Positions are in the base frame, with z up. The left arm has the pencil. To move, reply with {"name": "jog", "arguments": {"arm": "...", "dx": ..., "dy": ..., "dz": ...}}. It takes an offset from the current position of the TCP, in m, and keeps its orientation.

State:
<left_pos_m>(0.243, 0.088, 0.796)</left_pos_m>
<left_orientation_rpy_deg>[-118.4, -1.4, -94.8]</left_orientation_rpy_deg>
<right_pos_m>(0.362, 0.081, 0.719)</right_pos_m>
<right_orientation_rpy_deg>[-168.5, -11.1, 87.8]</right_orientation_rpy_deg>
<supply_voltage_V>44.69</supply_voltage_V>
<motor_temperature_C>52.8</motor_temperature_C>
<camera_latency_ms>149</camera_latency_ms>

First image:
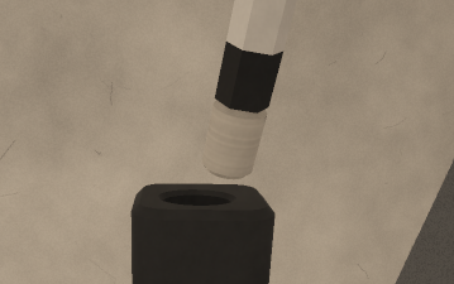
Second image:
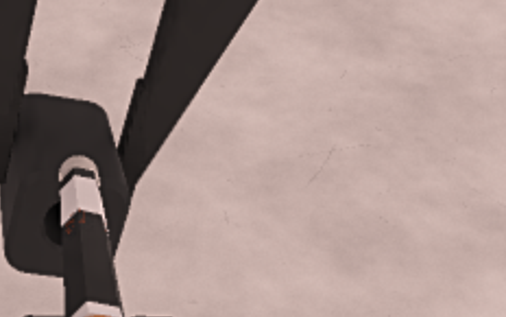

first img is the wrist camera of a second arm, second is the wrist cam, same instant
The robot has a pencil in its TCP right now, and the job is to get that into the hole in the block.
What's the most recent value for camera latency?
149 ms
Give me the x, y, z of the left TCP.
(0.243, 0.088, 0.796)
